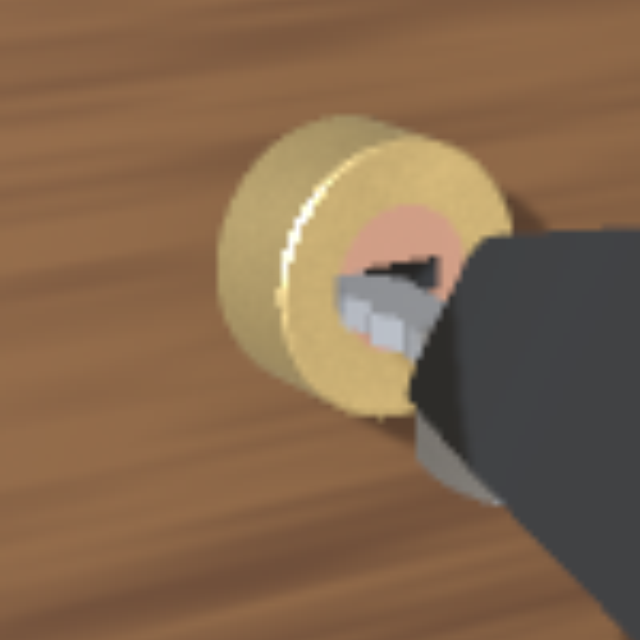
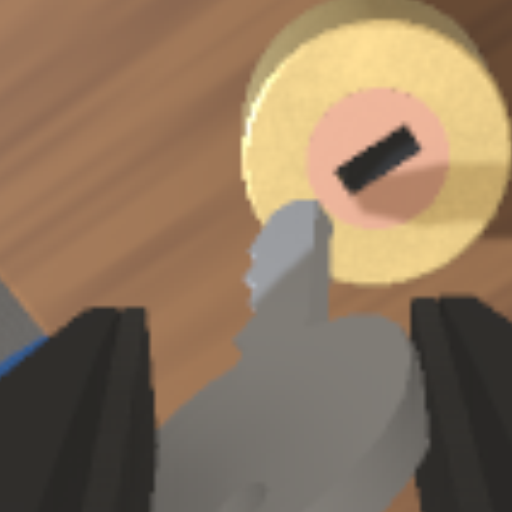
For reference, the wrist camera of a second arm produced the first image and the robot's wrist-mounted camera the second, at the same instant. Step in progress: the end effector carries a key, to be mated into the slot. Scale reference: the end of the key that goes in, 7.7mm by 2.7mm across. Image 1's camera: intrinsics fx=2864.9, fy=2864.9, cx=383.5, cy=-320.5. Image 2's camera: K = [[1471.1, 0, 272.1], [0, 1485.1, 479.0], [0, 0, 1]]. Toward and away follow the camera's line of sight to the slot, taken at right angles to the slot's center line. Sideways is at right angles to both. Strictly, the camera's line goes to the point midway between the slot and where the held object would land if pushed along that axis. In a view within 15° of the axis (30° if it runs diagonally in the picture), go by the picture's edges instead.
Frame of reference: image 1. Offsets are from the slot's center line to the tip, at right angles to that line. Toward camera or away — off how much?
9 mm toward the camera.
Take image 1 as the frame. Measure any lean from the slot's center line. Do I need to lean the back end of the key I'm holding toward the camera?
No.
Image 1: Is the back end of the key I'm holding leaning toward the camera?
Yes.
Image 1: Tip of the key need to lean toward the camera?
Yes
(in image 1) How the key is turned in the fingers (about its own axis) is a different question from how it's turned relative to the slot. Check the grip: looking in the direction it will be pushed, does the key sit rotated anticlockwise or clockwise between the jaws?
It sits rotated anticlockwise between the jaws.
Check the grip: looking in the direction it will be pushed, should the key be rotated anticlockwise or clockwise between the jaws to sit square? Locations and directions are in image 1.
It should be rotated clockwise between the jaws.
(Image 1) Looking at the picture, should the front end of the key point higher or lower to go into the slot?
lower
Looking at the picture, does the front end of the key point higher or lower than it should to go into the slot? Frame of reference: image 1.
higher
